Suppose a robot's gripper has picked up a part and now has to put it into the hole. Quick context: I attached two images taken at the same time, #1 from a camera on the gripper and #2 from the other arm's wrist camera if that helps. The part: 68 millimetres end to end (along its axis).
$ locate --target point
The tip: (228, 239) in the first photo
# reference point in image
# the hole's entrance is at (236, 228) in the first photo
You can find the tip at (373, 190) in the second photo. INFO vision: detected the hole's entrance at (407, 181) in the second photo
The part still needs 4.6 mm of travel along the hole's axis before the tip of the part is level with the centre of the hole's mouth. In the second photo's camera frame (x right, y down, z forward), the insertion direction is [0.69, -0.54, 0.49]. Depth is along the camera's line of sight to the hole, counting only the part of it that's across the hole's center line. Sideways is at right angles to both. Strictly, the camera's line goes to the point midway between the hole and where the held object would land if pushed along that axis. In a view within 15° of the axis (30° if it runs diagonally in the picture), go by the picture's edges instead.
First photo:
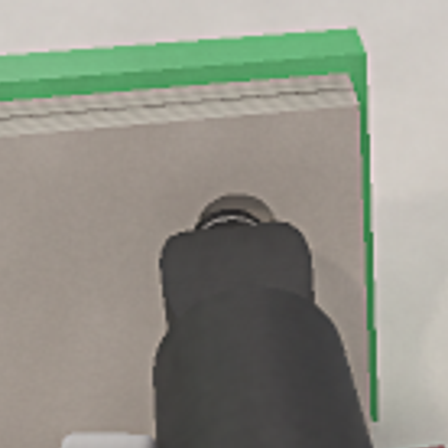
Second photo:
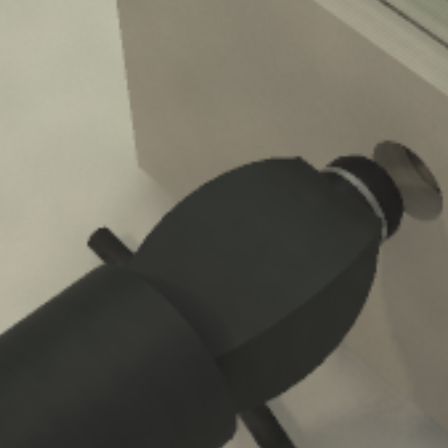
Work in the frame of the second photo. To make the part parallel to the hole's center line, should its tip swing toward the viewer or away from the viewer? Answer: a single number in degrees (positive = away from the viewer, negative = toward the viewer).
-2.5
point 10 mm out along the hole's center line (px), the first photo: (241, 264)
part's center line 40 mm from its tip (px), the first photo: (256, 403)
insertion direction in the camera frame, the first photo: [-0.21, -0.48, 0.85]
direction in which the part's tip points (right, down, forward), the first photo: [-0.23, -0.44, 0.87]
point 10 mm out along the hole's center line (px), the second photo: (349, 227)
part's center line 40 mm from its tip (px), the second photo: (109, 395)
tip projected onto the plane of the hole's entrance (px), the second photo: (399, 169)
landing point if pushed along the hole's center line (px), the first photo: (226, 223)
